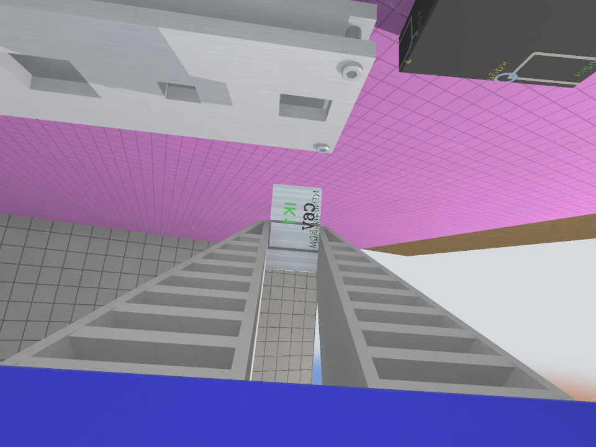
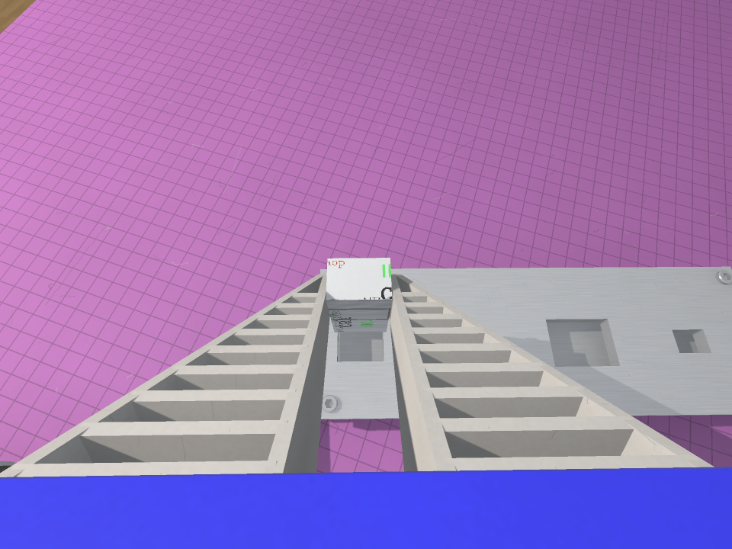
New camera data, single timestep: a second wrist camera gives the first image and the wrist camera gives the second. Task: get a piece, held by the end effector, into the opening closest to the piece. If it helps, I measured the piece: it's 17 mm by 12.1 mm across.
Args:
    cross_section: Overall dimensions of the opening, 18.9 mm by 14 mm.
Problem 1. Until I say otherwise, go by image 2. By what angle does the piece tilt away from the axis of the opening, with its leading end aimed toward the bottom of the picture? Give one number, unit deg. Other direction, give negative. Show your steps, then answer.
Leading end at (360,314)
20 mm back along its center line: (359,291)
If it were straight, that would be at (360,295)
The difference has a component of 4.0 px toward the top of the picture
At about 3.34 px/mm, that's 4.0 / 3.34 = 1.2 mm
Its tail end leans asin(1.2 / 20) = 3° that way, so its leading end points toward the bottom of the picture
=> 3
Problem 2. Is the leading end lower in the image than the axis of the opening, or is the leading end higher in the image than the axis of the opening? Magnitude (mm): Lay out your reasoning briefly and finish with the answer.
Leading end at (360,314), opening at (360,344)
Gap along the axis ≈ 31.4 mm
Pushed straight in, it lands at (360,335)
Its miss has a component of 8.9 px toward the top of the picture
Scale that way ≈ 2.42 px/mm
Offset = 8.9 / 2.42 = 3.7 mm
=> 3.7 mm higher
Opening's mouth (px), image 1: (304,108)
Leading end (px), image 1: (296,190)
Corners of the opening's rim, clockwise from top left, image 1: (279,93), (332,100), (325,121), (278,115)
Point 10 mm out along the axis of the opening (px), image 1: (302,132)
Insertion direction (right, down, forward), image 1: [0.08, -0.97, 0.22]
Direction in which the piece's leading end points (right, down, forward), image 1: [0.08, -0.98, 0.16]
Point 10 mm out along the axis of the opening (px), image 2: (360,338)
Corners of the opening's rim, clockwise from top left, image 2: (337,327), (382,327), (383,361), (337,361)
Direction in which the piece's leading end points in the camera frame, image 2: [0.00, 0.43, 0.90]
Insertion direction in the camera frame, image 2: [-0.01, 0.37, 0.93]
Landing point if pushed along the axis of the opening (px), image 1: (302,114)
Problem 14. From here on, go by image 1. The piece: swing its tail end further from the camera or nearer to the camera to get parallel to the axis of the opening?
Nearer
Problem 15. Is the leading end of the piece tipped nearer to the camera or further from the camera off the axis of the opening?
Nearer
